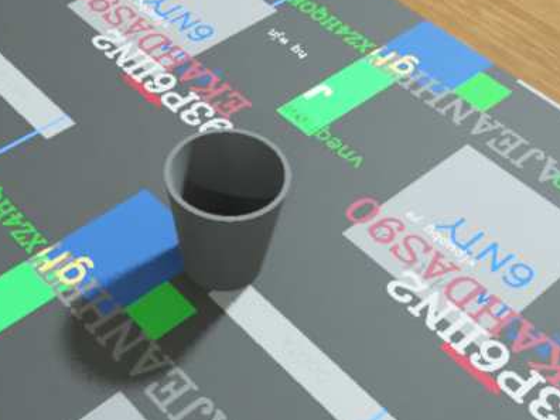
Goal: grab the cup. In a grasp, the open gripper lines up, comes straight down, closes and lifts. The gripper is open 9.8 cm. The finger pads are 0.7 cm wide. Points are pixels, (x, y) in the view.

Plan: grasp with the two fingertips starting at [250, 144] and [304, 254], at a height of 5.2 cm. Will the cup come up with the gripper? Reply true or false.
false
